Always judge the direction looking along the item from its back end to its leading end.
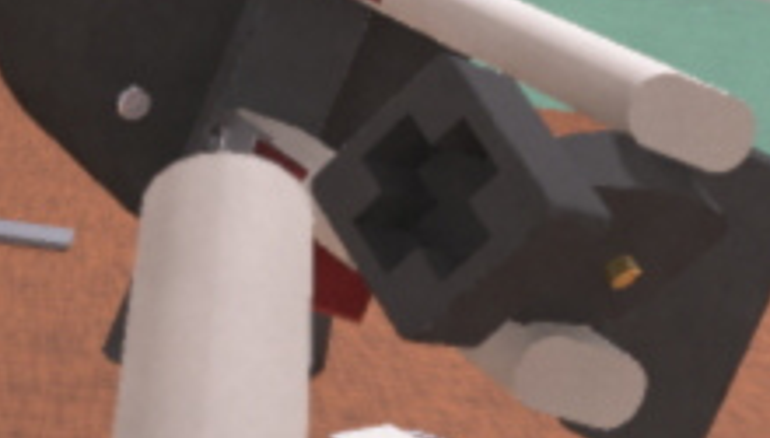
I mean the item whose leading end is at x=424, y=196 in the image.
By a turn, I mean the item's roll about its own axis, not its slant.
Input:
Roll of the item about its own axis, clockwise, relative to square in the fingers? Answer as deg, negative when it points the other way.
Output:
-27

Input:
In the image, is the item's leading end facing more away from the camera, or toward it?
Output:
toward

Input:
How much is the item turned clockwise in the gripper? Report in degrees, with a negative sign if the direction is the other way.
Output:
-27
